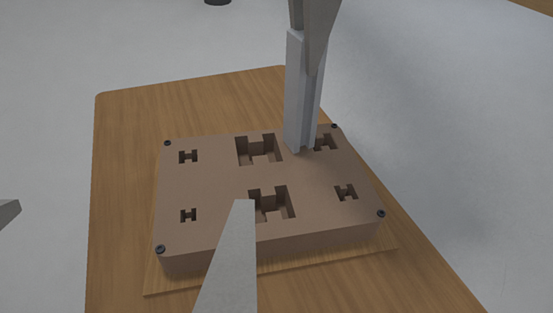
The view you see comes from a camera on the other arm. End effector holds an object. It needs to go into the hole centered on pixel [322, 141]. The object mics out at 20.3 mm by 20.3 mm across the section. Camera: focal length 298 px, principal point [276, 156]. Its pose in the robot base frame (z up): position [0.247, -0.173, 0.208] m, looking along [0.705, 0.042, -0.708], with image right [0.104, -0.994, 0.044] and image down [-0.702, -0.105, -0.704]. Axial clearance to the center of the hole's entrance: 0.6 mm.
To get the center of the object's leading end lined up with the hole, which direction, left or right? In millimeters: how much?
right, 20.7 mm
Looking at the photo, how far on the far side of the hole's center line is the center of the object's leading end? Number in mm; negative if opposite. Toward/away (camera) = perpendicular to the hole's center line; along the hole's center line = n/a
-9.7
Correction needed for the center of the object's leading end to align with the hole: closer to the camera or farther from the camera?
farther
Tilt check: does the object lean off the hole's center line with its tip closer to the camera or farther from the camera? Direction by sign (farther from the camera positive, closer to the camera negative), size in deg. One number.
-0.4
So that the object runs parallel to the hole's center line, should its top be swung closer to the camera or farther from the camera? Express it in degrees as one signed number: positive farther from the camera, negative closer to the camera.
-0.4
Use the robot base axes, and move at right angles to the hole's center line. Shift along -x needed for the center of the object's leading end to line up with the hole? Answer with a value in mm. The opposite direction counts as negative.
-7.9
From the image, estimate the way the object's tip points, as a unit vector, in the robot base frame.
[-0.01, -0.03, -1.00]
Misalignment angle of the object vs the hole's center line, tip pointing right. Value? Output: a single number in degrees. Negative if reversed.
+1.9
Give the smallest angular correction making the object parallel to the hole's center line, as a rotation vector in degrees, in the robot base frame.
[2, -1, 0]
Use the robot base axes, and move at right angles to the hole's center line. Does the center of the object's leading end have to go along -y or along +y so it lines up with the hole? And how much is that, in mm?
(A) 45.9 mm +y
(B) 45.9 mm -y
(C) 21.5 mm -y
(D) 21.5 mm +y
C
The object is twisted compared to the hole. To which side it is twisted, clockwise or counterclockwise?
Counterclockwise
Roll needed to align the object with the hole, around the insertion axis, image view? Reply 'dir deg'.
cw 14.2
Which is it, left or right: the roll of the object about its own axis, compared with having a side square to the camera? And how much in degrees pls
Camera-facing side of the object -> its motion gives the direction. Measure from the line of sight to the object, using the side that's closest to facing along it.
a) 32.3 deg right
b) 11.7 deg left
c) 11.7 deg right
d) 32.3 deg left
a
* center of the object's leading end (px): [298, 144]
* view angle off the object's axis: 48.2 deg
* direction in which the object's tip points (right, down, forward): [-0.01, 0.71, 0.70]
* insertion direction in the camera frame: [-0.04, 0.70, 0.71]
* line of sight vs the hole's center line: 48.9 deg
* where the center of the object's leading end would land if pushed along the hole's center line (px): [298, 144]
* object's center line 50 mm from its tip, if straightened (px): [304, 96]
